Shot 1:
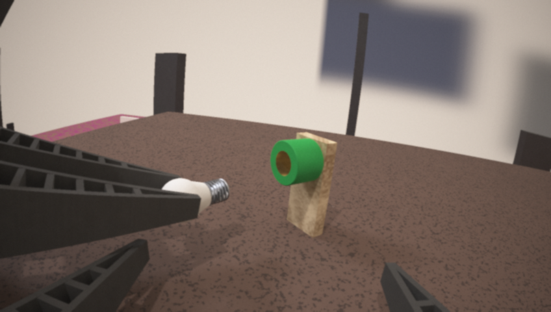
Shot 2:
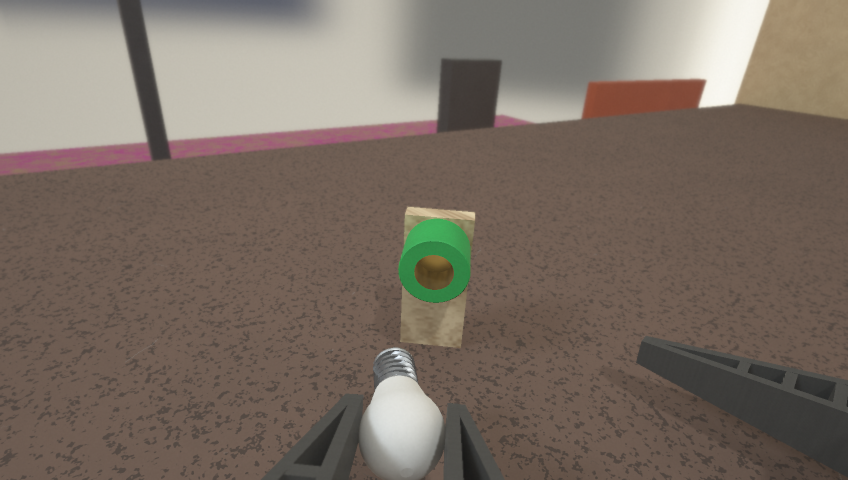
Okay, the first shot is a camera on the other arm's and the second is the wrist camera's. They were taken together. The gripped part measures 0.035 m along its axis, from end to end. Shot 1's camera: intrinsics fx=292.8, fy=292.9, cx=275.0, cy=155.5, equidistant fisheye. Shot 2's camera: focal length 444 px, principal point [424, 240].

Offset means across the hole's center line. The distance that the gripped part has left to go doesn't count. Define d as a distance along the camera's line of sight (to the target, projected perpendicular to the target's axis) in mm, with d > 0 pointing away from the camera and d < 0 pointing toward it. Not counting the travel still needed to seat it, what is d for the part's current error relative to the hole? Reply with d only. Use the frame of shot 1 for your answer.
13.3
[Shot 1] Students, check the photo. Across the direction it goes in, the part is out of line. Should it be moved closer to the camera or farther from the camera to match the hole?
Closer
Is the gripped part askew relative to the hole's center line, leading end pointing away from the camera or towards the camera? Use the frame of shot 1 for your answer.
away
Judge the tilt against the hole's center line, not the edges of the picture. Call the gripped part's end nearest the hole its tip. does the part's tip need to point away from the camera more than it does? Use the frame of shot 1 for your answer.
no
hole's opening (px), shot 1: [283, 163]
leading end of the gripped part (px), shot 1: [222, 189]
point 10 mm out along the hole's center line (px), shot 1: [267, 165]
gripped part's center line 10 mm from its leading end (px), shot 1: [206, 193]
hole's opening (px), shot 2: [434, 272]
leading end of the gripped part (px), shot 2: [393, 363]
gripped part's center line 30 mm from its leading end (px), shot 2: [404, 452]
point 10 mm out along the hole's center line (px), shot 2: [431, 288]
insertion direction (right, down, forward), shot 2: [0.09, -0.43, 0.90]
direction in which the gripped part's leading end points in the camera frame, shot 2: [-0.14, -0.42, 0.90]
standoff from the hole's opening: 30.4 mm
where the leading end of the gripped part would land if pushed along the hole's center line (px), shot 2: [407, 303]
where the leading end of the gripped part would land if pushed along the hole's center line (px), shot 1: [271, 181]
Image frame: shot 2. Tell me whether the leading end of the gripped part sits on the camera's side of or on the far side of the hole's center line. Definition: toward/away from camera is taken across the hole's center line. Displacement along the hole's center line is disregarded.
far side
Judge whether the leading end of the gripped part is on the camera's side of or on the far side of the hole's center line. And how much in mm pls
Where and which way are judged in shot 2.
far side, 14.1 mm
